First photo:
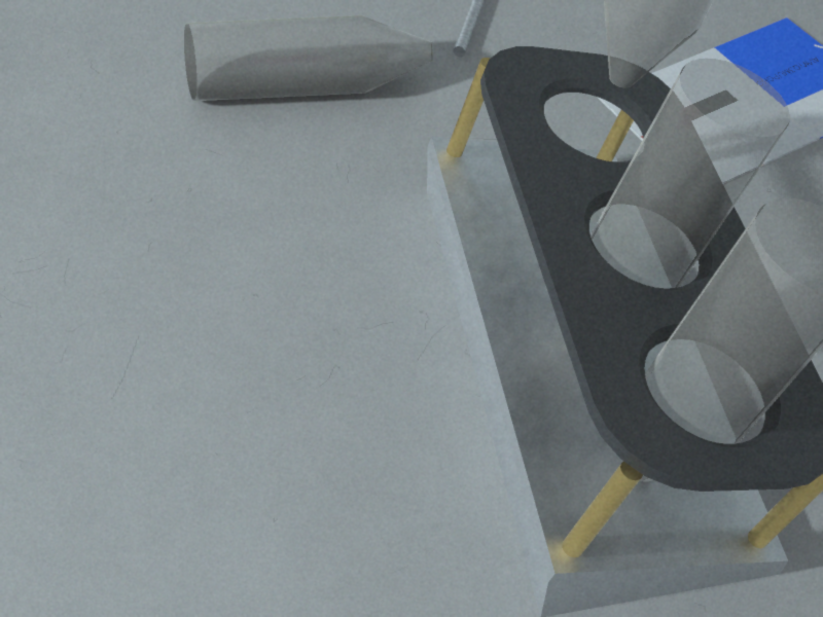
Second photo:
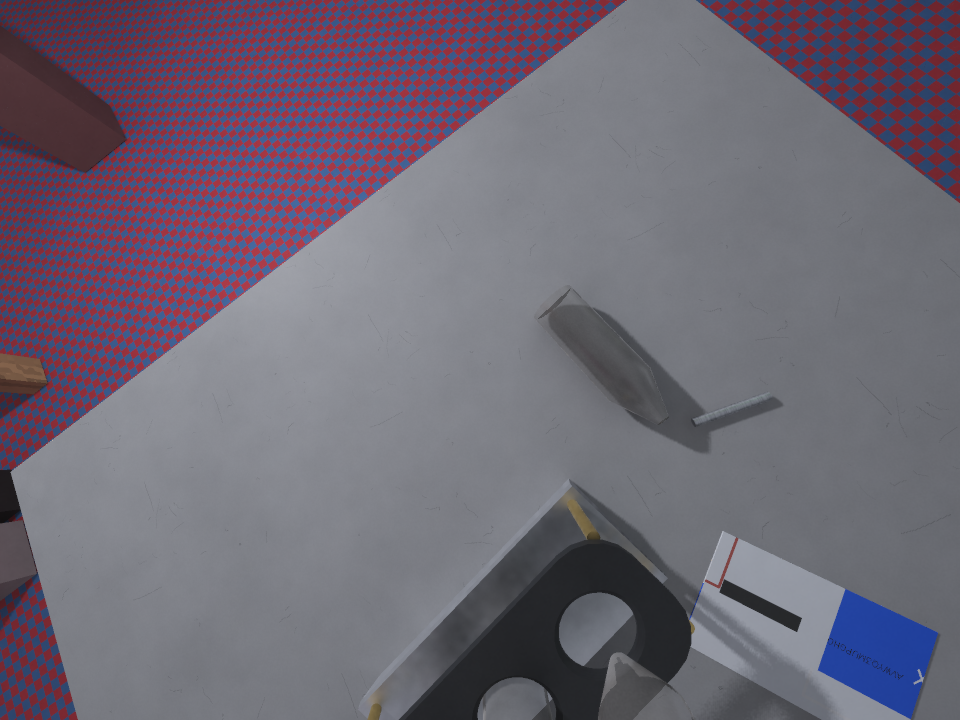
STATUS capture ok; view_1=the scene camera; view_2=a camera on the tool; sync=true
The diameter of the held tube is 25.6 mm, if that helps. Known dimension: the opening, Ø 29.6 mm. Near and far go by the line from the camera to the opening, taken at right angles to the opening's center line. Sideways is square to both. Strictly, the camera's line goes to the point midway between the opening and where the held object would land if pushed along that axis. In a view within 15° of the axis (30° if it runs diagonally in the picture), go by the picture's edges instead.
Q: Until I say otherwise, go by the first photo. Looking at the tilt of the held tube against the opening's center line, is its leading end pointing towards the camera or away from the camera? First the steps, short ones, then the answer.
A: If it were straight, the held tube would be seen about 58° from end-on
It's seen about 56° from end-on
Its tail end leans 58 - 56 = 2° towards the camera, so its leading end points away from the camera
So: Away

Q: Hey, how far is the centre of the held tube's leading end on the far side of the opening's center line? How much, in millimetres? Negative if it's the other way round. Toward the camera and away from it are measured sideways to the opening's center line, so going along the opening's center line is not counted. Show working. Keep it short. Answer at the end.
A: The first photo: leading end at (621,80), opening at (598,119)
The second photo: leading end at (619,662), opening at (599,635)
Let g be the gap along the axis, d the offset away from the first photo's camera, and s the offset to the right in the first photo
s ≈ 0.8 mm
In the first photo it looks 11.5 mm out along the axis: 0.83 g + 0.56 d = 11.5
In the second photo it looks 2.4 mm across the axis (right is positive): 0.98 d - 0.19 s = 2.4
Solving: g = 12.1 mm, d = 2.6 mm
So: 2.6

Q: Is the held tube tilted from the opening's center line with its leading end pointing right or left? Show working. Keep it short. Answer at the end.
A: Leading end at (621,80)
20 mm back along its center line: (648,16)
If it were straight, that would be at (653,16)
The difference has a component of 4.2 px left
At about 4.03 px/mm, that's 4.2 / 4.03 = 1.0 mm
Its tail end leans asin(1.0 / 20) = 3° that way, so its leading end points right
So: Right
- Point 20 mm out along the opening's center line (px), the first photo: (628,59)
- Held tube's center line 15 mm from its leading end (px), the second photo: (634,699)
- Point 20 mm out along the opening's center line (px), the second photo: (619,681)
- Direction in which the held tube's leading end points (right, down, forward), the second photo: [0.05, 0.04, 1.00]
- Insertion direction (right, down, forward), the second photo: [0.00, 0.00, 1.00]
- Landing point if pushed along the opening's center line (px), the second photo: (607,636)
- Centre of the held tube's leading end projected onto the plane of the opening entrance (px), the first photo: (603,115)
